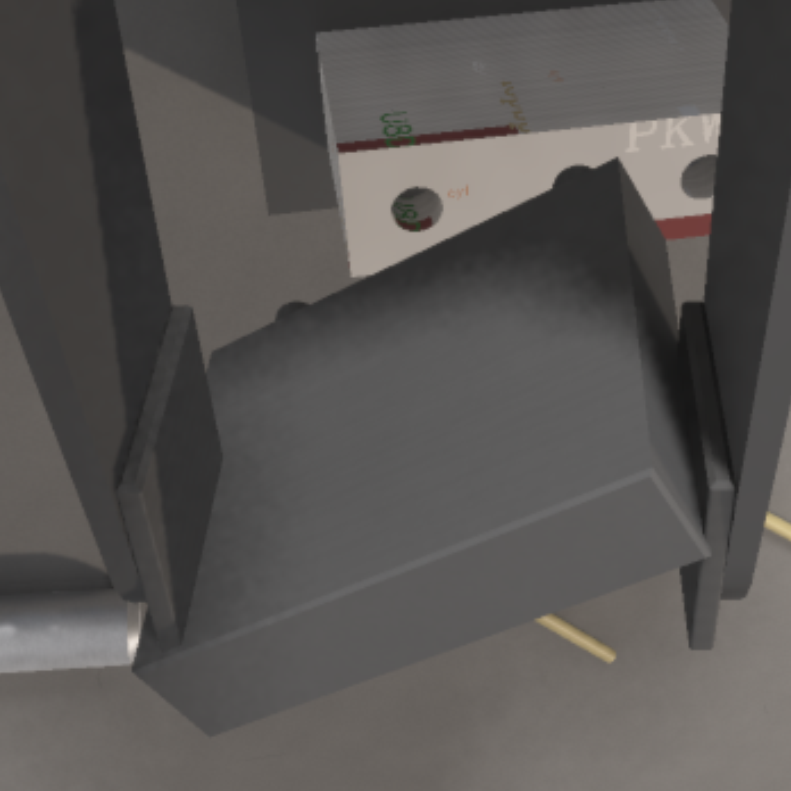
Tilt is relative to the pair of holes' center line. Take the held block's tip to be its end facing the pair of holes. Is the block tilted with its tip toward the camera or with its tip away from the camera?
It's tilted 3.1° with its tip away from the camera.
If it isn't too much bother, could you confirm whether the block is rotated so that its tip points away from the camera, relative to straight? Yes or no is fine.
Yes
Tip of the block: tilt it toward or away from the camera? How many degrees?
Toward, 3.1°
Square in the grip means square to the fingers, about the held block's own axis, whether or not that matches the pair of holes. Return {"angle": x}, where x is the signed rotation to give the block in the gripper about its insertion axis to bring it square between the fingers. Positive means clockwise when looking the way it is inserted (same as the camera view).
{"angle": 28.7}
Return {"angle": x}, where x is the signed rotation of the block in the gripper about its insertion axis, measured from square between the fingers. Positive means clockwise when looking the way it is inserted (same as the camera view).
{"angle": -28.7}
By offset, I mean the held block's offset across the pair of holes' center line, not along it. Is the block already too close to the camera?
Yes
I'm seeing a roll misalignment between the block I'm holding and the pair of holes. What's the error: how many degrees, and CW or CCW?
28.7° CCW
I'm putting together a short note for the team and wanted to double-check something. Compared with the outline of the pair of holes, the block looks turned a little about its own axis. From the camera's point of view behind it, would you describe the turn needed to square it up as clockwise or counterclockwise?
Clockwise
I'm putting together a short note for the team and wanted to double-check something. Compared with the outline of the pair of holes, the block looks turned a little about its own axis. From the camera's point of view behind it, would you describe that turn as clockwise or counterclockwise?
Counterclockwise
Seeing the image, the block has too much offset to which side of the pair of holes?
The left
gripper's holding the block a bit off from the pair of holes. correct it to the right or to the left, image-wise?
to the right
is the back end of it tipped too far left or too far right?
left
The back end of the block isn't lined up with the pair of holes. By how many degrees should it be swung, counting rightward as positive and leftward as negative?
+10.2°
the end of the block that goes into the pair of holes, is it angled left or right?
right
